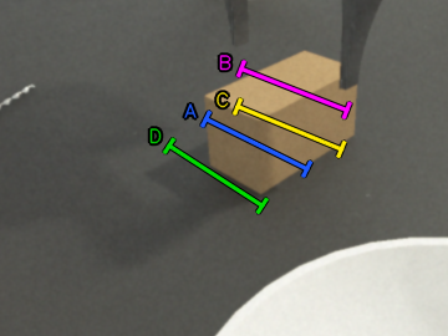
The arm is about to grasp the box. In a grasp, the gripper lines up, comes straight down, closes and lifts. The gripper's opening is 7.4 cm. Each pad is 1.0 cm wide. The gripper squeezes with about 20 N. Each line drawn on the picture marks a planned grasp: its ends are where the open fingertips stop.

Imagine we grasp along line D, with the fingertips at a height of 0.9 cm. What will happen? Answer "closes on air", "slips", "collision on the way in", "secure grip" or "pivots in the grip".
closes on air
